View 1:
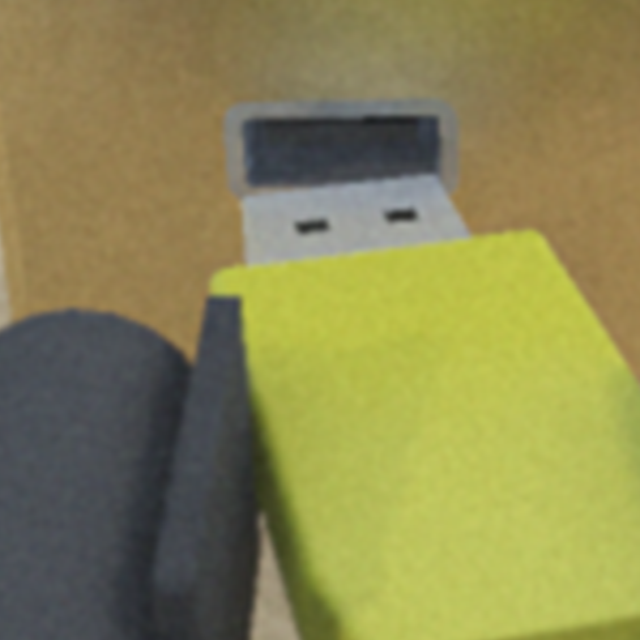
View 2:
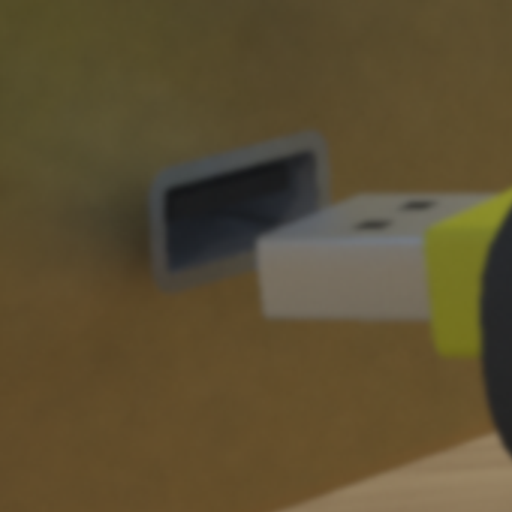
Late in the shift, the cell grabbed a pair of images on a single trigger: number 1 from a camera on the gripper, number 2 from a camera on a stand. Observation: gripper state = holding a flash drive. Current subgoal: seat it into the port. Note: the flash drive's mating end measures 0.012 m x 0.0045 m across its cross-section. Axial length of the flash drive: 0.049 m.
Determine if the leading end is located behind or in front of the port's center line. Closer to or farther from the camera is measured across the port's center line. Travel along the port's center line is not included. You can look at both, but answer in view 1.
behind

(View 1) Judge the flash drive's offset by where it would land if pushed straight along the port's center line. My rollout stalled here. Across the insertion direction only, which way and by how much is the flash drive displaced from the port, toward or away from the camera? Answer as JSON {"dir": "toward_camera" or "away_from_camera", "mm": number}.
{"dir": "away_from_camera", "mm": 1.9}

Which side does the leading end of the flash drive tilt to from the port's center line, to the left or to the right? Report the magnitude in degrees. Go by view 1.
13 degrees left

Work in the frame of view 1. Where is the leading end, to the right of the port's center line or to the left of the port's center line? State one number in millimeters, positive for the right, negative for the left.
0.3

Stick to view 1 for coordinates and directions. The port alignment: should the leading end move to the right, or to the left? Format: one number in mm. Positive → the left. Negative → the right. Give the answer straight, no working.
0.3

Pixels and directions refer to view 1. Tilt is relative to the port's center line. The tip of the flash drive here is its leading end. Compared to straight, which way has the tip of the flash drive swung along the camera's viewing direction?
Away from the camera

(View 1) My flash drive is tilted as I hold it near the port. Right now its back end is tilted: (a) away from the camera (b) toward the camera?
b
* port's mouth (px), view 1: [342, 151]
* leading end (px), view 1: [340, 217]
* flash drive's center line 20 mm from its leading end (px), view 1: [410, 366]
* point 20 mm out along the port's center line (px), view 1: [326, 315]
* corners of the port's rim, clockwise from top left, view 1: [240, 118], [439, 114], [441, 184], [246, 188]
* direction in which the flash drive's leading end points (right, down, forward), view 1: [-0.24, -0.43, 0.87]
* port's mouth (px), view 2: [242, 210]
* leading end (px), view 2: [310, 255]
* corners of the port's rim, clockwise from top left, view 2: [162, 188], [314, 147], [318, 231], [166, 275]
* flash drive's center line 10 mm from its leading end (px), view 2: [470, 255]
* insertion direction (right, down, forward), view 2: [-0.74, -0.03, 0.67]
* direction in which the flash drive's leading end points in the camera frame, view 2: [-0.87, 0.06, 0.49]
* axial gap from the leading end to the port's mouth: 5.1 mm
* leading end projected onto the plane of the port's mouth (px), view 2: [244, 244]
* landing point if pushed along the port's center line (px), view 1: [344, 179]
